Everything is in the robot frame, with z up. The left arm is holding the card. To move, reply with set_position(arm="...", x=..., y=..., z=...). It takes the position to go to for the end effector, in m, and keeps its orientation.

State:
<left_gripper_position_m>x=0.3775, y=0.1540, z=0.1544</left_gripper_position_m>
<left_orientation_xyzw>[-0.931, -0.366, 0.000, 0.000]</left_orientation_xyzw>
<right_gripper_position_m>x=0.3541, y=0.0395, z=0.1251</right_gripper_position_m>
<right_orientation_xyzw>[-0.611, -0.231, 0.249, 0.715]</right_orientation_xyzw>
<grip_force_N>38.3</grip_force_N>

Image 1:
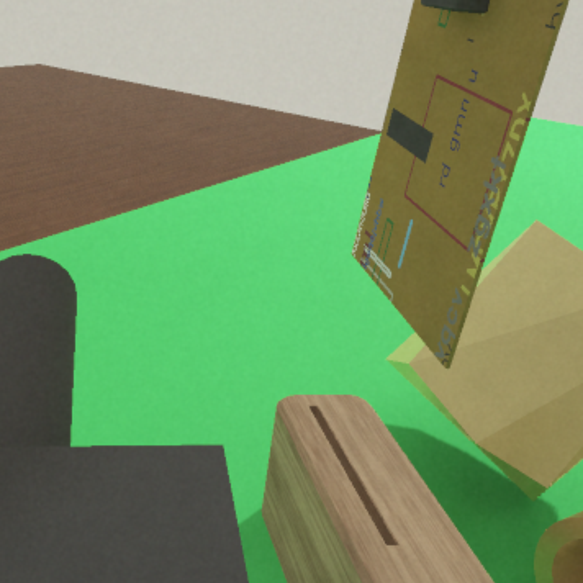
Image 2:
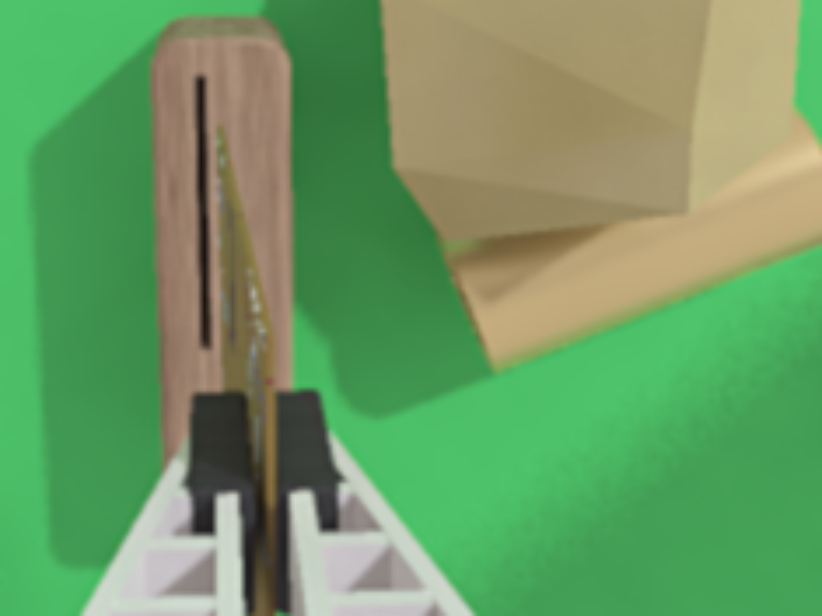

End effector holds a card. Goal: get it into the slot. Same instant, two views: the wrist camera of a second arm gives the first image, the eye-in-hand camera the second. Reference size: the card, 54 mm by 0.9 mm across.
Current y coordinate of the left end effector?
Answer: 0.1540 m
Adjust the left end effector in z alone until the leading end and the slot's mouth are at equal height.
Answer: set_position(arm="left", x=0.3775, y=0.1540, z=0.1129)
